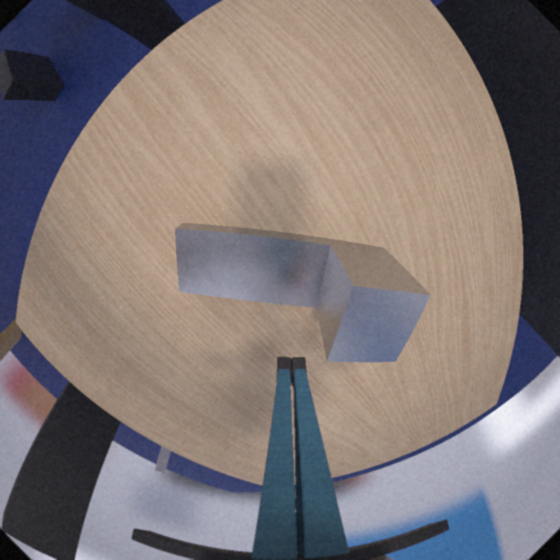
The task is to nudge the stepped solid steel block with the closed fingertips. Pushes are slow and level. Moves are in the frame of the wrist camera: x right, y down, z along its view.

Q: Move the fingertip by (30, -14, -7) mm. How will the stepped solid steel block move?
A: It slides, and turns counterclockwise by about 10° (seen from above).

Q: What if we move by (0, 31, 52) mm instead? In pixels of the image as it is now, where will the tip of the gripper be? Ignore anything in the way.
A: (287, 375)

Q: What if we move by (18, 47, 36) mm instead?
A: (310, 397)

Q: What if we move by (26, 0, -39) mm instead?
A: (349, 387)

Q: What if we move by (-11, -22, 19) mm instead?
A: (273, 322)
